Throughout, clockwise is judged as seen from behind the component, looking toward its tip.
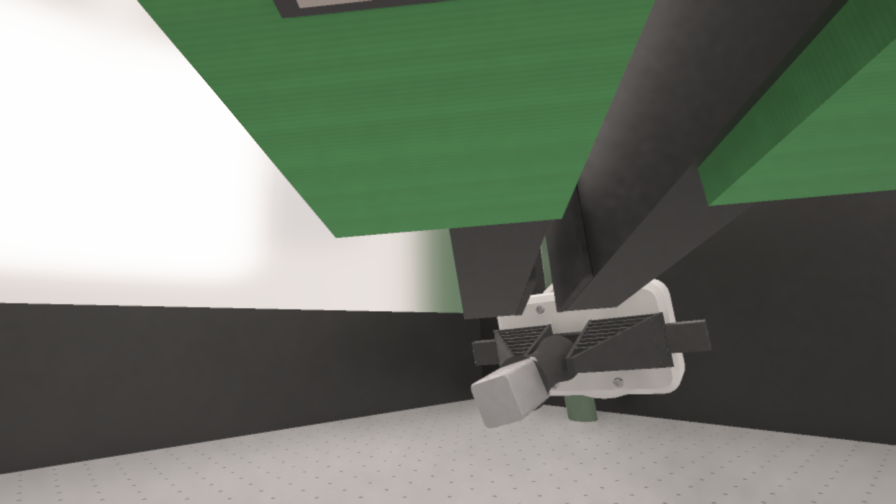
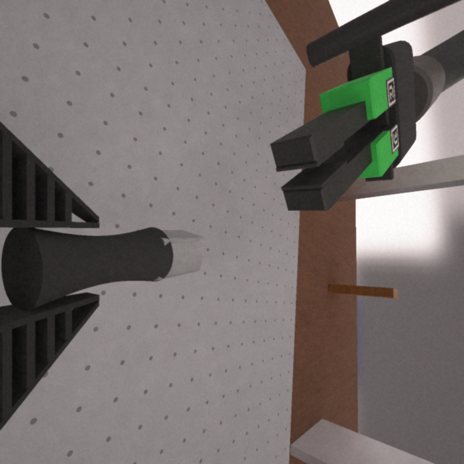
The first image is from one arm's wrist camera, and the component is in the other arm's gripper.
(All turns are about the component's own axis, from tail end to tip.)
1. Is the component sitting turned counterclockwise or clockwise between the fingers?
clockwise
